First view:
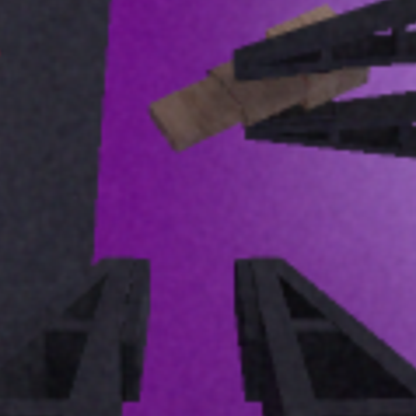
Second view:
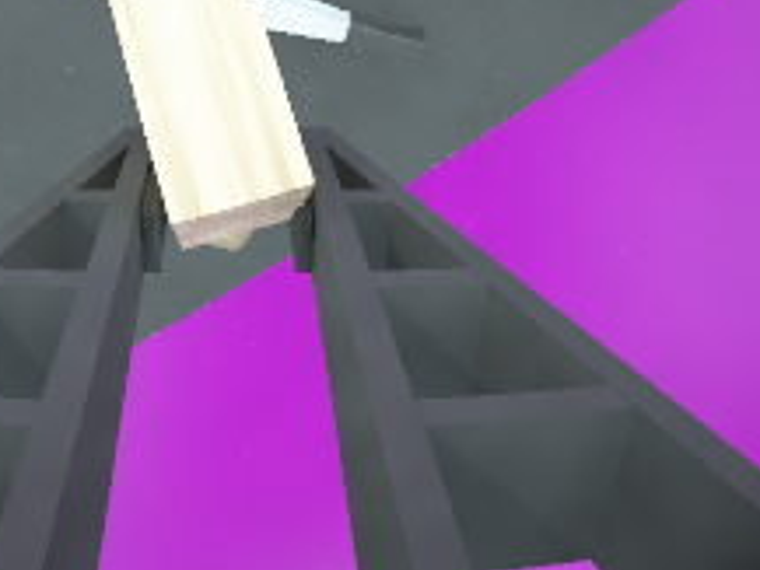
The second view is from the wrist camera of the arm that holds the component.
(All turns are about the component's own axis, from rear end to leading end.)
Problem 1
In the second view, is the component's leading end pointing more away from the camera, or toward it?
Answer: Away
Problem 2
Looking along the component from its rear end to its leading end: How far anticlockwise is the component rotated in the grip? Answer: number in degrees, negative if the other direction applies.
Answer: +16
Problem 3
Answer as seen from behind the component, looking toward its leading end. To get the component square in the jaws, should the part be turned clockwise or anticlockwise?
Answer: Clockwise
